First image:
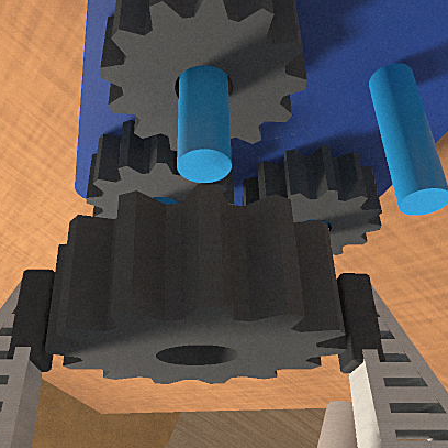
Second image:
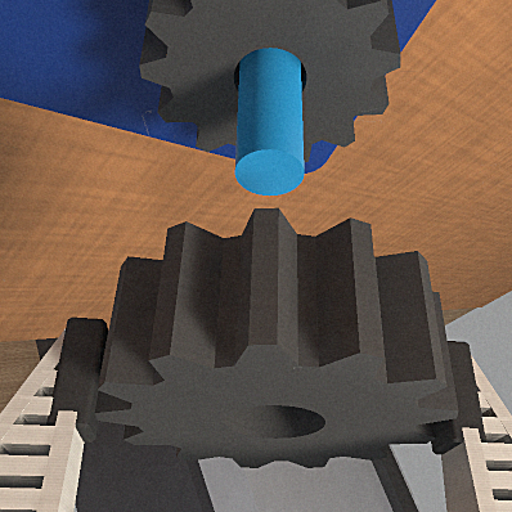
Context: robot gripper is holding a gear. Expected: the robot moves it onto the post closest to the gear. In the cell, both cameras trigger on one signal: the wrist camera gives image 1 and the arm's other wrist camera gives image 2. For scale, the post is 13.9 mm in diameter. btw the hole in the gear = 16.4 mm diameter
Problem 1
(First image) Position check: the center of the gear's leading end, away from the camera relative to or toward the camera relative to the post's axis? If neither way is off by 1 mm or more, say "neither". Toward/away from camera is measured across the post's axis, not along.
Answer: toward
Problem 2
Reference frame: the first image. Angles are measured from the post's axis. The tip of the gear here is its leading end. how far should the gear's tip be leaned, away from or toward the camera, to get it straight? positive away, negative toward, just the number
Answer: +2°
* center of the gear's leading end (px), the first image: x=196, y=257
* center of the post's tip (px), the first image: x=204, y=166
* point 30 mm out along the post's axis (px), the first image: x=204, y=274
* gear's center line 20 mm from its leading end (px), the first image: x=197, y=349
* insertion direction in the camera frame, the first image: [0.00, -0.86, 0.50]
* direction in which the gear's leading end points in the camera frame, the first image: [-0.02, -0.88, 0.47]
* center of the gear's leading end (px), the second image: x=276, y=309
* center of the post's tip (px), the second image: x=269, y=173
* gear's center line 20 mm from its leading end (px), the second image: x=275, y=415
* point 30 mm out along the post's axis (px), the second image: x=268, y=306
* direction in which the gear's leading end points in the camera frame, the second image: [0.01, -0.85, 0.53]
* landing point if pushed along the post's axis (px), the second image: x=276, y=189
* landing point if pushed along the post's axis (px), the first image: x=196, y=155
